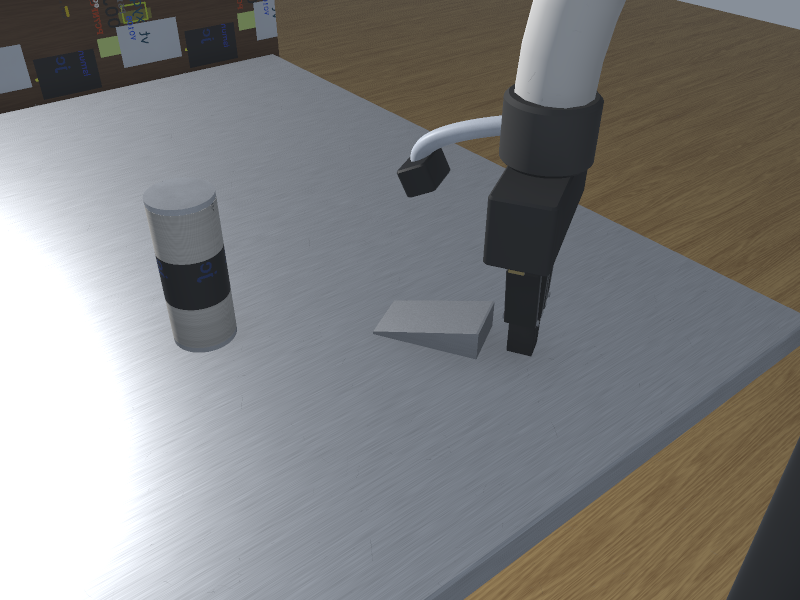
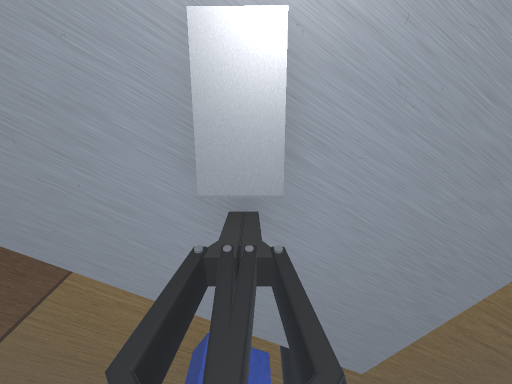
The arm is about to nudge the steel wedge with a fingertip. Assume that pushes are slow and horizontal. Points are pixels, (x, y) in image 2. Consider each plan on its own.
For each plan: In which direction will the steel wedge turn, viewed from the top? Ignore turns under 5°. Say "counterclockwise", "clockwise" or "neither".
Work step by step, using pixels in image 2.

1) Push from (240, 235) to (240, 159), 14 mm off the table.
Center of mass: (240, 132)
The line of the push goes through the center of mass.
That leaves almost no lever to turn it.
Answer: neither

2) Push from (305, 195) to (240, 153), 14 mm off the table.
Center of mass: (240, 132)
Looking along the push, its line passes 9 mm left of the center of mass.
Pushing on the left turns it clockwise.
Answer: clockwise
